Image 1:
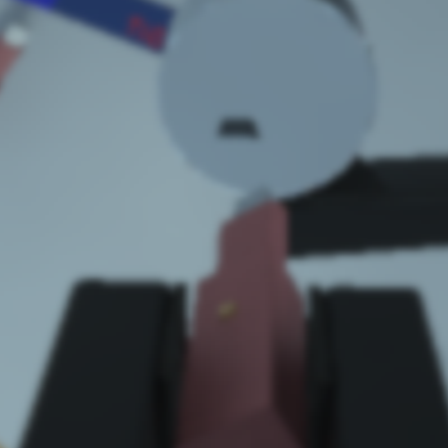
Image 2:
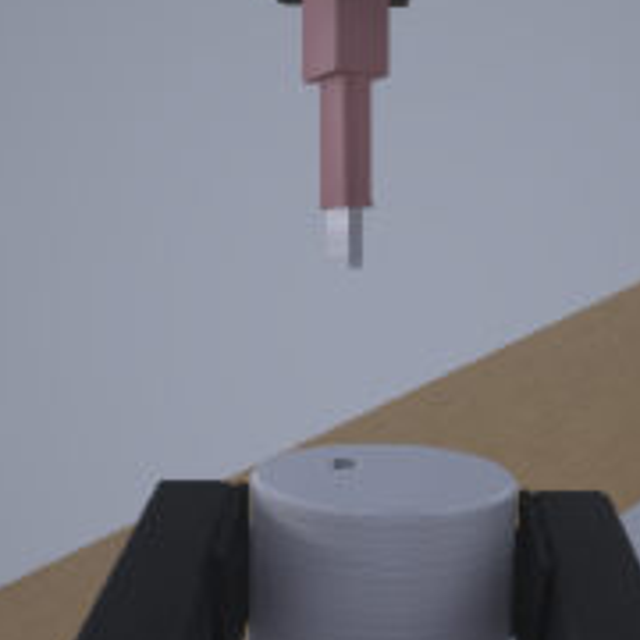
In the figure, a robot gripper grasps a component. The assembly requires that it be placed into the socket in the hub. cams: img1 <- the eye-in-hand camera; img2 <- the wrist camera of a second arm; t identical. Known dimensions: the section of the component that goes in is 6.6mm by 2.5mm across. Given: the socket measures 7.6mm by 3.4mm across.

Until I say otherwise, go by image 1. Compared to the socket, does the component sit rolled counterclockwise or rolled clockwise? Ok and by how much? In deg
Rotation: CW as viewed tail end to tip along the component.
Hard to tell from this view: somewhere between 13.0° counterclockwise and 41.0° counterclockwise. I'd look again from closer, or from another side.

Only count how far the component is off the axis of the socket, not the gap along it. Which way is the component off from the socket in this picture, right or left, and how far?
Right, 3.0 mm

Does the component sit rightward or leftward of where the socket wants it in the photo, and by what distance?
Rightward, 3.0 mm

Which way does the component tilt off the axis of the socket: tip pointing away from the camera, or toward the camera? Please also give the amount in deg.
Toward, 1.6°

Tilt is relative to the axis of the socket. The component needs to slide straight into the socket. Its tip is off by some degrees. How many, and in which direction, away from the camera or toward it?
1.6 degrees, toward the camera.
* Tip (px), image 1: (254, 198)
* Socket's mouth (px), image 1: (238, 129)
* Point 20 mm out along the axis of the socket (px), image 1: (235, 172)
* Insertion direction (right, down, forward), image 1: [0.00, -0.31, 0.95]
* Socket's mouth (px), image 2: (343, 462)
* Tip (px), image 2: (345, 268)
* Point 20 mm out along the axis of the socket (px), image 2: (347, 331)
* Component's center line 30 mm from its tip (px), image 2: (345, 59)
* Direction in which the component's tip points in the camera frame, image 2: [0.00, 1.00, 0.07]
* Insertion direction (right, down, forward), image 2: [-0.03, 1.00, 0.08]
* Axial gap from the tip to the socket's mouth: 29.6 mm
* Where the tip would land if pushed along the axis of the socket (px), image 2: (340, 467)
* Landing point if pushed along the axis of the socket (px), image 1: (255, 131)
